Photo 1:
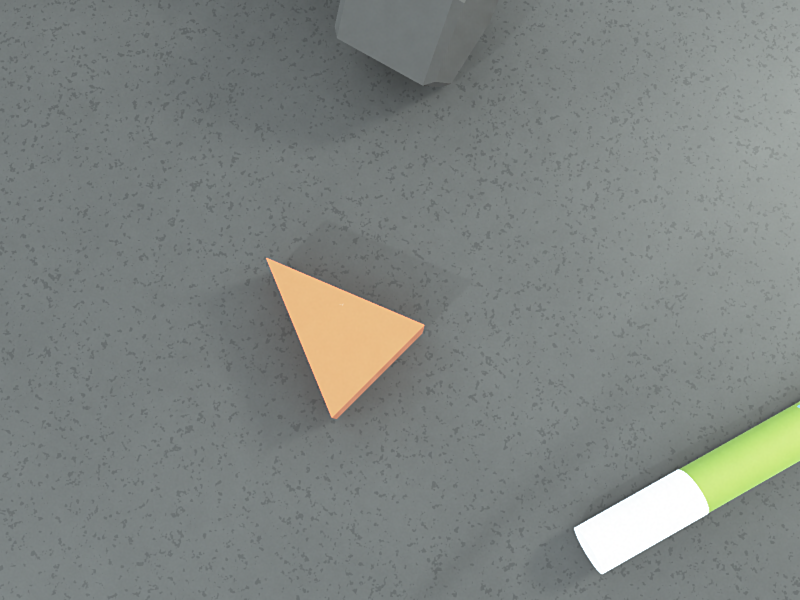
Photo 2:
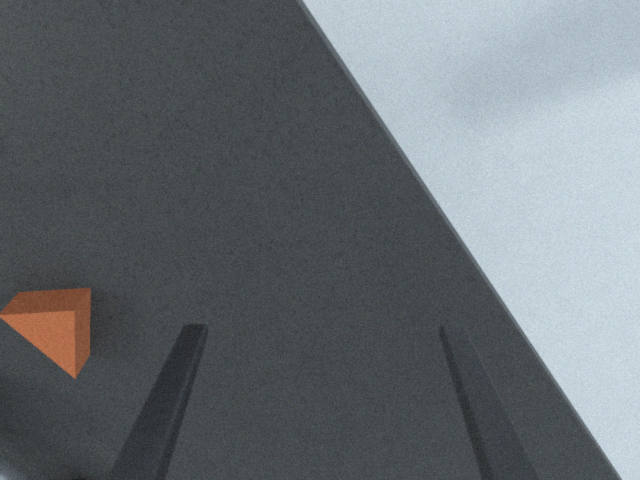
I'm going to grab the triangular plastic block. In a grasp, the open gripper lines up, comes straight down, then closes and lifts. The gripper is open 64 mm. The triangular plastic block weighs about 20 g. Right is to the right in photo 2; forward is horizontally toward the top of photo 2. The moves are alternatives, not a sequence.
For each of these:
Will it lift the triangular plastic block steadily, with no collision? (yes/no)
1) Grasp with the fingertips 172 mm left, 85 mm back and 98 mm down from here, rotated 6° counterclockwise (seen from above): no
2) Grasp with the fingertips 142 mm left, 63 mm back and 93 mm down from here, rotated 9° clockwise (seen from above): no
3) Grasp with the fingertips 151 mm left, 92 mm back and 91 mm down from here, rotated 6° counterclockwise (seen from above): yes
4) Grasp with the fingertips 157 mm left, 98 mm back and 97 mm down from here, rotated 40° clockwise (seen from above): yes
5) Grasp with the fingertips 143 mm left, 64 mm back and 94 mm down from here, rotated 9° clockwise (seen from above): no
